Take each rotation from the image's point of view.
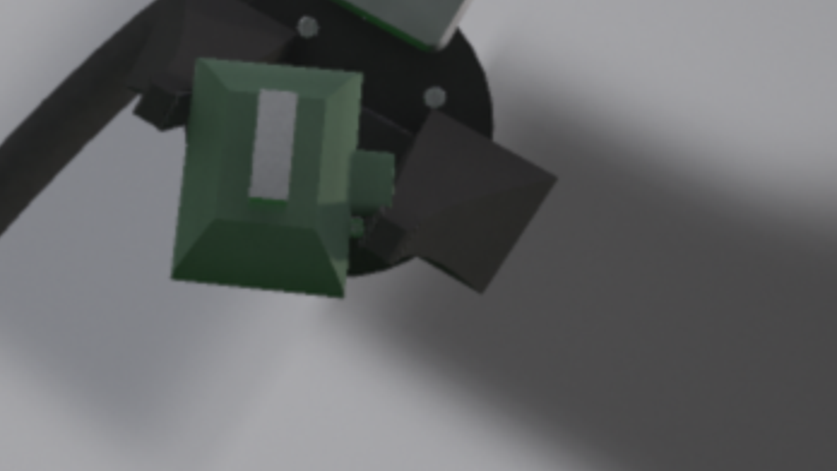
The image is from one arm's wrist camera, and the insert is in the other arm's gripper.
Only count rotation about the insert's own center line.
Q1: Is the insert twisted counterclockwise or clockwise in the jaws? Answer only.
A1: Counterclockwise
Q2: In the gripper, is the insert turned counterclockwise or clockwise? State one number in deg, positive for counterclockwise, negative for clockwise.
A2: 25
